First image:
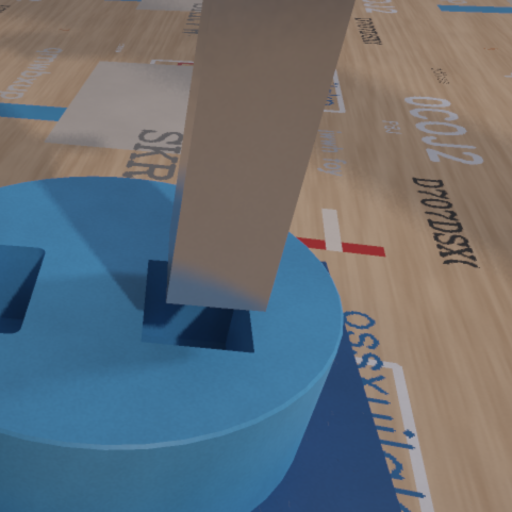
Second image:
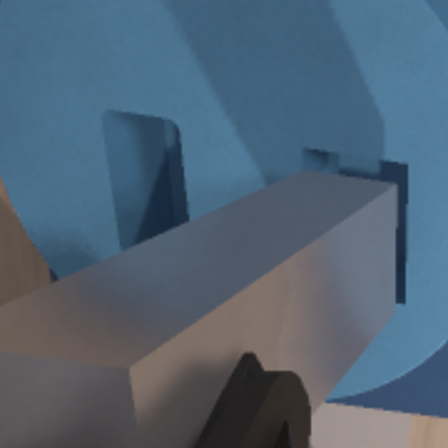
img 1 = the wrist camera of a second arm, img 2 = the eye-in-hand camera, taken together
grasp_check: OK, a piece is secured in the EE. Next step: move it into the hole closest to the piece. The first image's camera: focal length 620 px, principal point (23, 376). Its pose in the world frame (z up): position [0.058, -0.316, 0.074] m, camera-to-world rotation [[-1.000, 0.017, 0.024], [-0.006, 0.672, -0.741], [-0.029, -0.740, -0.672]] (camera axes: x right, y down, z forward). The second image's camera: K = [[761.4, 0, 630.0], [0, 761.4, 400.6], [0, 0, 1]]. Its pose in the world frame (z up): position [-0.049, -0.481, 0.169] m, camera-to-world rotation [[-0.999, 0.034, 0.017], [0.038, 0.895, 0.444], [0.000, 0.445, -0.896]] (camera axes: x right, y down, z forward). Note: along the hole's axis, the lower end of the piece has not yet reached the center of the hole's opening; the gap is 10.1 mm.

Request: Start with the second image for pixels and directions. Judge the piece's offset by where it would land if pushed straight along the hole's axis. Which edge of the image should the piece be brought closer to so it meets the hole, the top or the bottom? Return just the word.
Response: top
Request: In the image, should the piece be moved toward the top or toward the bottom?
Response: Top
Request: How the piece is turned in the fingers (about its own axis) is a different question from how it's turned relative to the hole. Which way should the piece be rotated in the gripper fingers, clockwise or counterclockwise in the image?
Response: Counterclockwise
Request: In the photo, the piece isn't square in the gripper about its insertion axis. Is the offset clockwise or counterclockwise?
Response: Clockwise
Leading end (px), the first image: (213, 268)
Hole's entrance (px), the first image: (196, 301)
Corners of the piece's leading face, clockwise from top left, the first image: (169, 231), (254, 237), (265, 311), (166, 303)
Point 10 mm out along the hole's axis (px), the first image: (203, 266)
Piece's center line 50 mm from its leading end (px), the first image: (263, 22)
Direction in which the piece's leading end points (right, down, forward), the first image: [0.03, 0.74, 0.67]
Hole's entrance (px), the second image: (356, 229)
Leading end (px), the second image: (351, 244)
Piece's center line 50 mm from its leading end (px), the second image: (256, 320)
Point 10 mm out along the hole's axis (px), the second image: (342, 240)
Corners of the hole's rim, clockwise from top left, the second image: (301, 147), (408, 163), (405, 304), (307, 290)
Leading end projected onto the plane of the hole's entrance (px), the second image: (365, 233)
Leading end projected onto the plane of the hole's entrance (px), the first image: (205, 304)
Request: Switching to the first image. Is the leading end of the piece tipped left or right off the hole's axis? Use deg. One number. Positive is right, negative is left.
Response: 0
